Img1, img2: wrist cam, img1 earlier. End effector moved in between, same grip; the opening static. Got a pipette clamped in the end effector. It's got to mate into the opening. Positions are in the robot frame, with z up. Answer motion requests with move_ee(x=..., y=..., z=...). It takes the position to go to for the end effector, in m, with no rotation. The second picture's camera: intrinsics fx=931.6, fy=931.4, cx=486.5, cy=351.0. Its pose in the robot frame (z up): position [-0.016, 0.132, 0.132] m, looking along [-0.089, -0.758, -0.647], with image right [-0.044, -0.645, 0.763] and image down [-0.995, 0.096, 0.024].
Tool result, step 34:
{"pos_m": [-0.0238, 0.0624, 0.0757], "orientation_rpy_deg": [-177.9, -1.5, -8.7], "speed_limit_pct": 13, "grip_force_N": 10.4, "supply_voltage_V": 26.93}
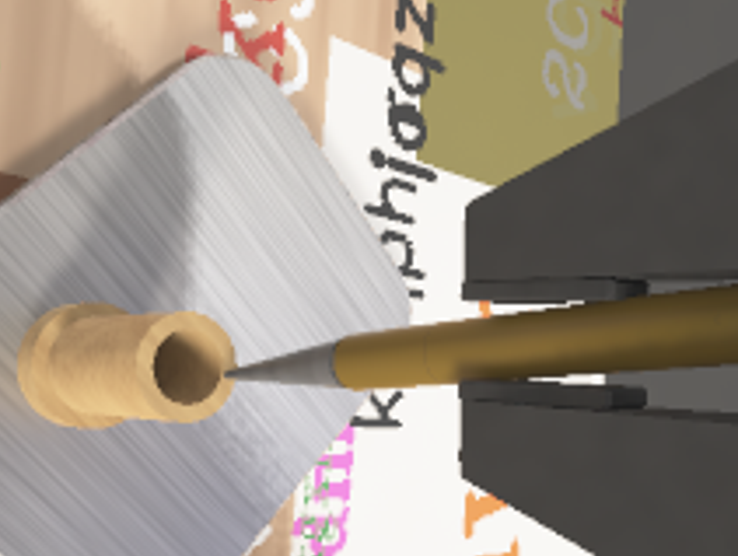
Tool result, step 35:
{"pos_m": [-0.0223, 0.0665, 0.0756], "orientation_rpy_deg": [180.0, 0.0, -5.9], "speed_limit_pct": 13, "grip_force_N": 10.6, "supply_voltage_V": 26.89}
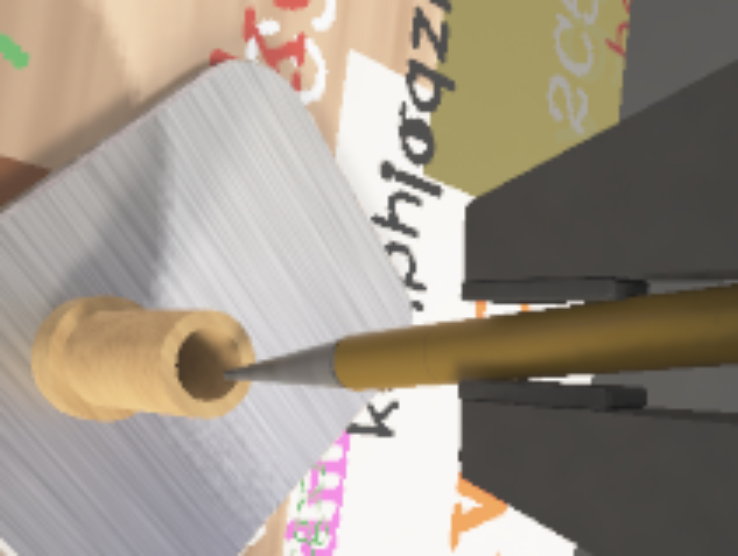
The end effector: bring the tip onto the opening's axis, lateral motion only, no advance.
move_ee(x=-0.0207, y=0.0688, z=0.0756)

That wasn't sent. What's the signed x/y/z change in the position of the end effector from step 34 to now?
[0.0015, 0.0041, -0.0001]

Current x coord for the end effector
-0.0223
